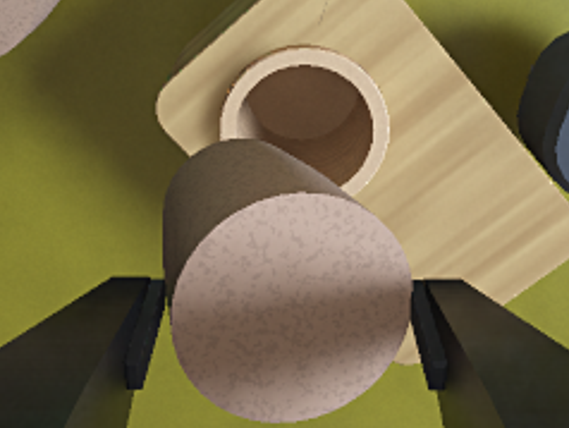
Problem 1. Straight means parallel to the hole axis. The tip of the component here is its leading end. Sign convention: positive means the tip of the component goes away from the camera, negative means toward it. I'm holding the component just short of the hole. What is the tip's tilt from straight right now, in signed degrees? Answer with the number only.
6

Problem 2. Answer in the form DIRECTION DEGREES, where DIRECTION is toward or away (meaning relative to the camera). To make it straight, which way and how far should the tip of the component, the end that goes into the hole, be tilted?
toward 6

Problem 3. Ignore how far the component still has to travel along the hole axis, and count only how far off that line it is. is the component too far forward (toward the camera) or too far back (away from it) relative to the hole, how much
too far back, 1.0 mm

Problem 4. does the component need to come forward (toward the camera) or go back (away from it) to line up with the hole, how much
forward, 1.0 mm

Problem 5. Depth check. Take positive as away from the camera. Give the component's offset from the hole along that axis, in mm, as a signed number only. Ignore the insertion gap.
+1.0

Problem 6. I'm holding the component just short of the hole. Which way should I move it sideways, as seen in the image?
Right.

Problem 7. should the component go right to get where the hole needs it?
yes

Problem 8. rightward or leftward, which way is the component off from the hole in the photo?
leftward

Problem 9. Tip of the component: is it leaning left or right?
Left.

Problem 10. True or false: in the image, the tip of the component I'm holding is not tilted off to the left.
False

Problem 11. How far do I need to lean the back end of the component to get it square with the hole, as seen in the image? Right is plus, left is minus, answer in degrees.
-13°
